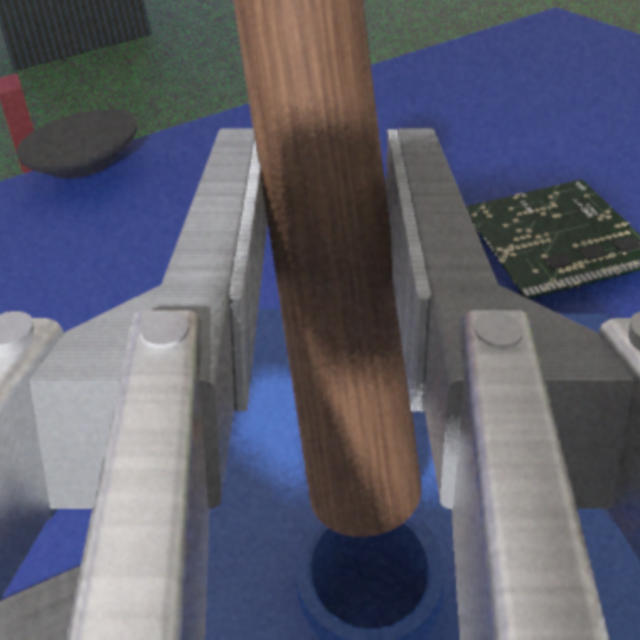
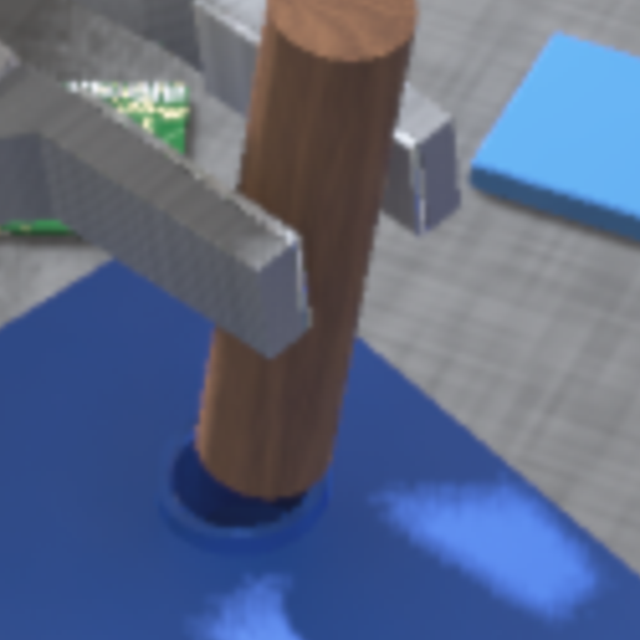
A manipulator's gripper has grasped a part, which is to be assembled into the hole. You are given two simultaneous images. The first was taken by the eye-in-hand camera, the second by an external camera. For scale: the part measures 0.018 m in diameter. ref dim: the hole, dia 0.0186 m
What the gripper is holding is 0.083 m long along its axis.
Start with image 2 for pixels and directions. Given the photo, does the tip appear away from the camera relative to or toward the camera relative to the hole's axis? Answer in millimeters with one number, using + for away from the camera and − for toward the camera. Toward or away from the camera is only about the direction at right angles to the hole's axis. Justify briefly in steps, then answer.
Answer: Image 2: tip at [264, 443], hole at [241, 471]
Image 1: tip at [365, 489], hole at [369, 563]
Let g be the gap along the axis, d the offset away from image 2's camera, and s the offset to the right in image 2
s ≈ 3.4 mm
In image 2 it looks 3.4 mm out along the axis: 0.66 g + 0.75 d = 3.4
In image 1 it looks 9.7 mm out along the axis: 0.58 g - 0.63 d + 0.52 s = 9.7
Solving: g = 9.5 mm, d = -3.8 mm
Answer: -3.8
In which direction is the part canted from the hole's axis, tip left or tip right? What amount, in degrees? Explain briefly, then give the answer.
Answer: Tip at [264, 443]
50 mm back along its center line: [309, 191]
If it were straight, that would be at [243, 174]
The difference has a component of 64.2 px right
At about 8.13 px/mm, that's 64.2 / 8.13 = 7.9 mm
Its tail end leans asin(7.9 / 50) = 9° that way, so its tip points left
Answer: Left, 9°
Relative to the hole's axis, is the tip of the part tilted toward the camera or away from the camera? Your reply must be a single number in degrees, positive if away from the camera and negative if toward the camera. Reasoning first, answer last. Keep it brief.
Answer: If it were straight, the part would be seen about 42° from end-on
It's seen about 39° from end-on
Its tail end leans 42 - 39 = 3° toward the camera, so its tip points away from the camera
Answer: 3
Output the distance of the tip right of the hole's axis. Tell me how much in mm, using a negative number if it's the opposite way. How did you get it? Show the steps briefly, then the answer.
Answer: Tip at [264, 443], hole at [241, 471]
Gap along the axis ≈ 9.6 mm
Pushed straight in, it lands at [268, 491]
Its miss has a component of 25.5 px right
Scale that way ≈ 7.55 px/mm
Offset = 25.5 / 7.55 = 3.4 mm
Answer: 3.4
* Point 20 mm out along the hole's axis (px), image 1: [365, 468]
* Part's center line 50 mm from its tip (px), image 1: [325, 197]
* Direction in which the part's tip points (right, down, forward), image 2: [-0.09, 0.67, 0.73]
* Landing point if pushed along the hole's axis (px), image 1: [367, 532]
